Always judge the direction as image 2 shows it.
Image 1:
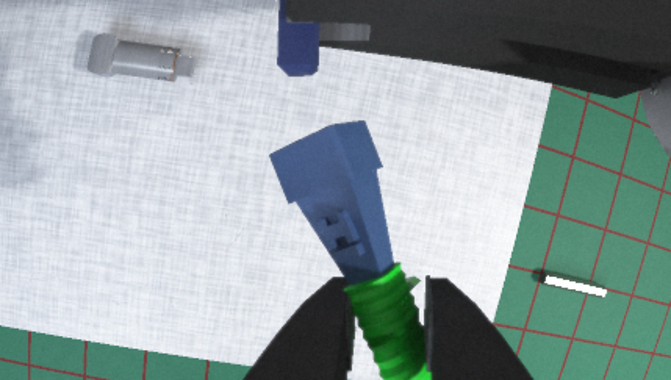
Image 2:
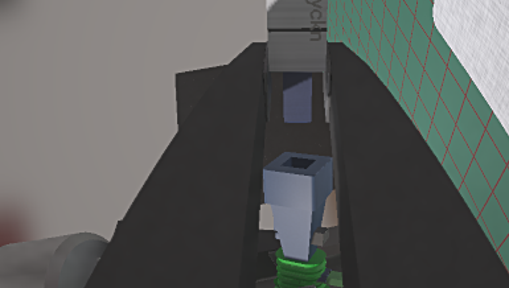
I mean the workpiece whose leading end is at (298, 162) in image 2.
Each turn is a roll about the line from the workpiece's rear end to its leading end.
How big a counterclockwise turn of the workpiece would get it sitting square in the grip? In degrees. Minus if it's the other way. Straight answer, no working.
23
